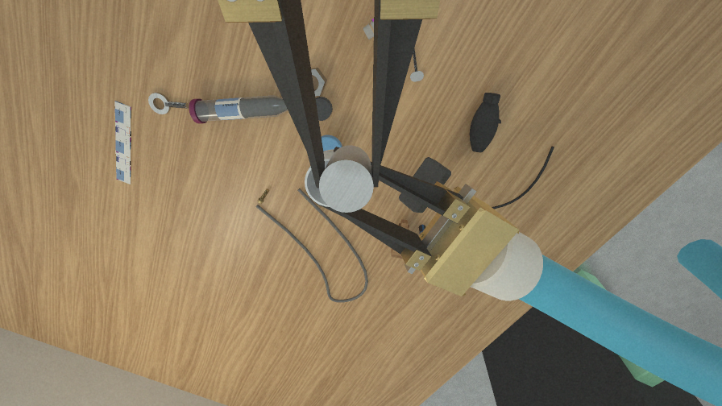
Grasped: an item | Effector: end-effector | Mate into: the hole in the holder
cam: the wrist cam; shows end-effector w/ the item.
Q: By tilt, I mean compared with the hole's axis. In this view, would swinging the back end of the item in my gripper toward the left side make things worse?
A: Yes
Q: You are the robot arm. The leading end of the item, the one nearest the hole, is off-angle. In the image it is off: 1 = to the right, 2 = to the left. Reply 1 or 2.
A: 1
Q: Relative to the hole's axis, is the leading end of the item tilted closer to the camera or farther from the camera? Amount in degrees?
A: Farther, 2°
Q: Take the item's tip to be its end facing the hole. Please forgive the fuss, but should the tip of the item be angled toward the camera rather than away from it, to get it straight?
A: Yes
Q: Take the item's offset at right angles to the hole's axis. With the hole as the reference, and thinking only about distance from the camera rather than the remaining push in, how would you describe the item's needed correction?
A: Further from the camera
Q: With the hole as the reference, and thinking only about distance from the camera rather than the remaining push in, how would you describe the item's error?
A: Closer to the camera than the target
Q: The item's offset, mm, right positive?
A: 11.8 mm
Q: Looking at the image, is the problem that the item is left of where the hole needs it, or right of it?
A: It's right of it.
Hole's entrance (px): (329, 183)
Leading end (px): (350, 166)
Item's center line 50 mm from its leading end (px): (346, 184)
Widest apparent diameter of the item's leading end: 41 px
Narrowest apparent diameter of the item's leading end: 40 px
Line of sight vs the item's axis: 12°
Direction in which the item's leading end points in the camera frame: [0.00, -0.31, 0.95]
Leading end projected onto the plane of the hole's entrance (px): (350, 165)
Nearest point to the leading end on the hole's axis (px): (329, 184)
